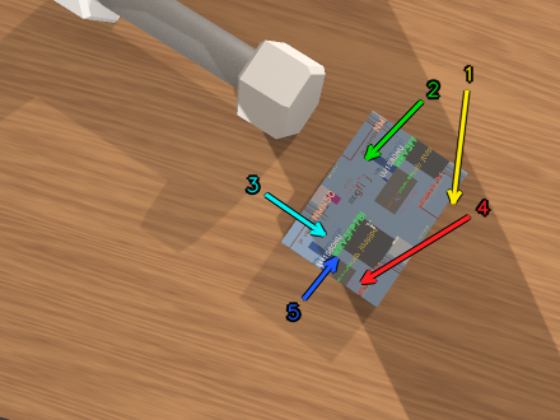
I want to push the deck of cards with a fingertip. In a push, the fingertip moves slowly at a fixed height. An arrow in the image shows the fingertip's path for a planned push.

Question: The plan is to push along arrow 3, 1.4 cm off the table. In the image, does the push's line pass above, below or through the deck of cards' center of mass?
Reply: Below it

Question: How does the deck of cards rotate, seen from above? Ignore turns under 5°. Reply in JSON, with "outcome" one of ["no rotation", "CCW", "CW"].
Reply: {"outcome": "CCW"}
